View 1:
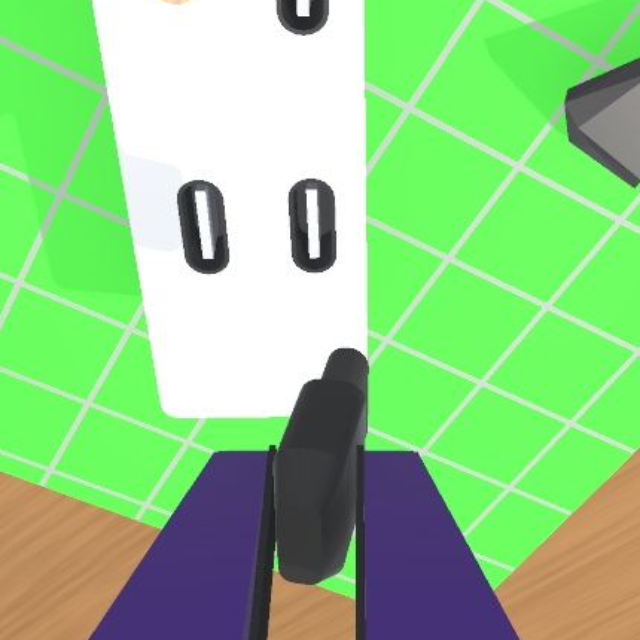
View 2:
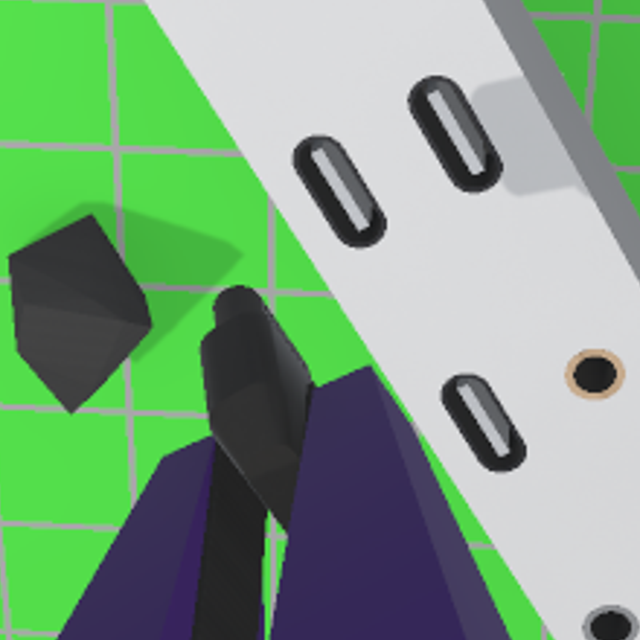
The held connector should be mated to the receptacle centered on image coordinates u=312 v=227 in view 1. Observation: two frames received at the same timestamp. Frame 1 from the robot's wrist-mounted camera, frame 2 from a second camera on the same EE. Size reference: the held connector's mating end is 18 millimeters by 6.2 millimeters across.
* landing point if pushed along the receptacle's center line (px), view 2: (293, 196)
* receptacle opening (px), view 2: (339, 192)
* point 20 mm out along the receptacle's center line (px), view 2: (330, 253)
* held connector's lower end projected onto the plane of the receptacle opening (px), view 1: (349, 239)
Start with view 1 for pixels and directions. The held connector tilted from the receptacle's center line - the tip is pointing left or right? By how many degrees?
10.7° right
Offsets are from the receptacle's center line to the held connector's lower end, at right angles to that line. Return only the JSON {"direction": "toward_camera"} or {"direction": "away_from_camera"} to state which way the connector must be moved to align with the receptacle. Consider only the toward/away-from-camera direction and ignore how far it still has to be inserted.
{"direction": "toward_camera"}
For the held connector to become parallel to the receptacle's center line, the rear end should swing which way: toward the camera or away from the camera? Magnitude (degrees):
5.4° away
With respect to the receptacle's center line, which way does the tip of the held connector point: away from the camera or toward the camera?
away
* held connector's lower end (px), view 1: (348, 395)
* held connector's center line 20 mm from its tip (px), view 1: (321, 479)
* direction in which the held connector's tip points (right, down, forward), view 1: [0.18, -0.56, 0.81]
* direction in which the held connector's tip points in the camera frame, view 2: [-0.16, -0.42, 0.89]
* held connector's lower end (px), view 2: (261, 340)
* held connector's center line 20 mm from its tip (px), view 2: (279, 427)
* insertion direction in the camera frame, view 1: [0.00, -0.65, 0.76]
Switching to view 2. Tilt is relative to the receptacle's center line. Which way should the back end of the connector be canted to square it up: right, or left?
It should be canted left.
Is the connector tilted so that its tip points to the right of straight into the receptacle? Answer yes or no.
no
